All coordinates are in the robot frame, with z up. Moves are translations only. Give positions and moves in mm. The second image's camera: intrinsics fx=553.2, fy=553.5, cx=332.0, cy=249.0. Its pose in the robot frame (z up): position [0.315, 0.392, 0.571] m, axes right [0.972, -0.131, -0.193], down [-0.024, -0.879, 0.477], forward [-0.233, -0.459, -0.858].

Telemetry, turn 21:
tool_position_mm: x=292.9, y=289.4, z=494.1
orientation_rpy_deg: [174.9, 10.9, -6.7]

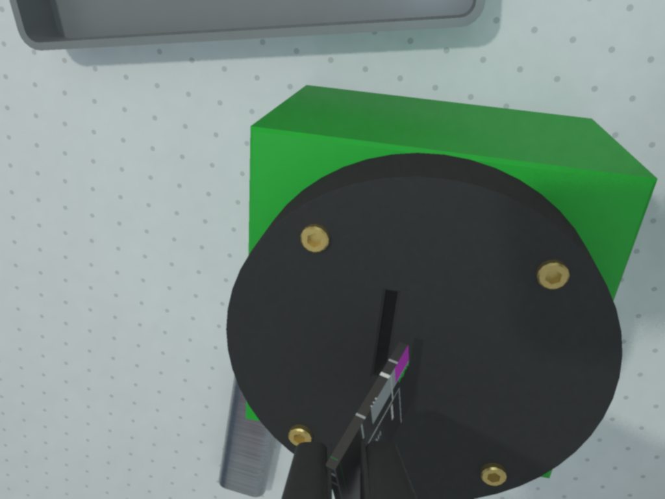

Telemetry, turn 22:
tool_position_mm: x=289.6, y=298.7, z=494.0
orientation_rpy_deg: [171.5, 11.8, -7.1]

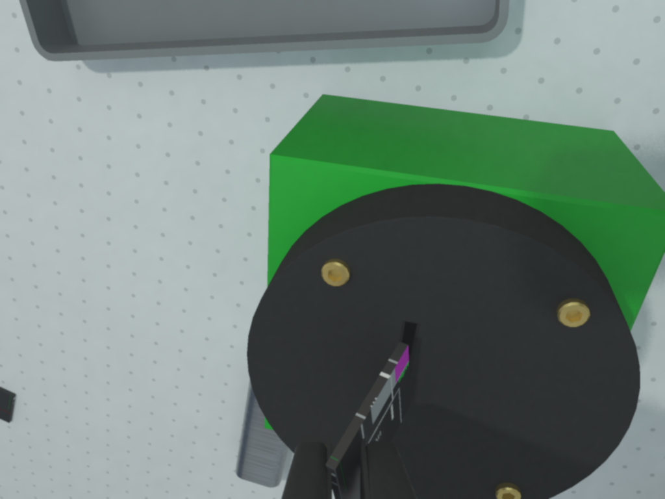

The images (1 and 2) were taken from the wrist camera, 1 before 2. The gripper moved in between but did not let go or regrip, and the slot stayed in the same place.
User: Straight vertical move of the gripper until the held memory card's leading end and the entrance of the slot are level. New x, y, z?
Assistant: x=289.6, y=298.7, z=489.8
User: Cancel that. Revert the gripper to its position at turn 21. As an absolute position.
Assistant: x=292.9, y=289.4, z=494.1
